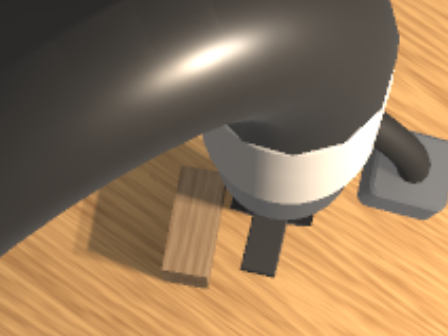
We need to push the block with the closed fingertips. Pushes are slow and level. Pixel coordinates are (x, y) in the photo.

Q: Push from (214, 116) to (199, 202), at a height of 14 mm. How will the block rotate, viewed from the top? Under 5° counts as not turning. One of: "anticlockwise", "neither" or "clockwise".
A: neither
